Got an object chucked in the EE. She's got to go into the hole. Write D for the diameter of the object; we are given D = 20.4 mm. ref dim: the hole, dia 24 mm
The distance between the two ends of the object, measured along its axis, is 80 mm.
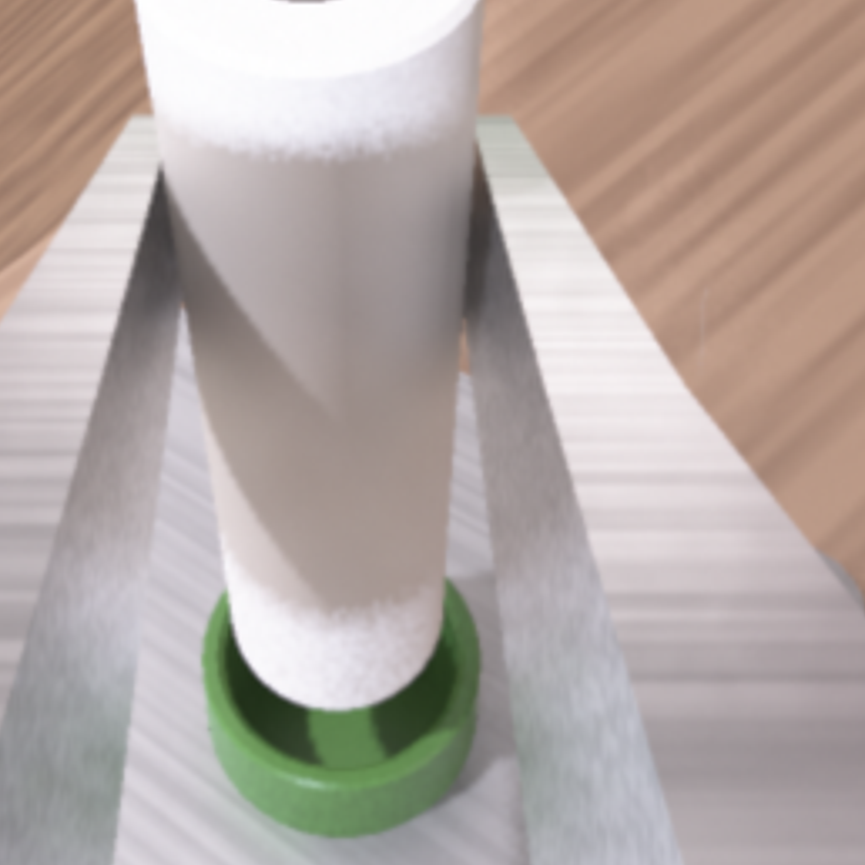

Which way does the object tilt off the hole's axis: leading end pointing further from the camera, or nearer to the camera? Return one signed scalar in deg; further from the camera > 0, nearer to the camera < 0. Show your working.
If it were straight, the object would be seen about 34° from end-on
It's seen about 26° from end-on
Its back end leans 34 - 26 = 8° nearer to the camera, so its leading end points further from the camera
So: +8
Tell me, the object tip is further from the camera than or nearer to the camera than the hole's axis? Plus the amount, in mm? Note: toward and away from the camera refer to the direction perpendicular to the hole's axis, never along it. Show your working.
Leading end at (337, 601), hole at (341, 647)
Gap along the axis ≈ 10.3 mm
Pushed straight in, it lands at (338, 662)
Its miss has a component of 15.2 px nearer to the camera
Scale that way ≈ 9.07 px/mm
Offset = 15.2 / 9.07 = 1.7 mm
So: Nearer, 1.7 mm
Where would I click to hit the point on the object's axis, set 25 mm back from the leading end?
(331, 462)
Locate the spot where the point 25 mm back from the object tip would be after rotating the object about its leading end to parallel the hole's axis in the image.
(333, 427)
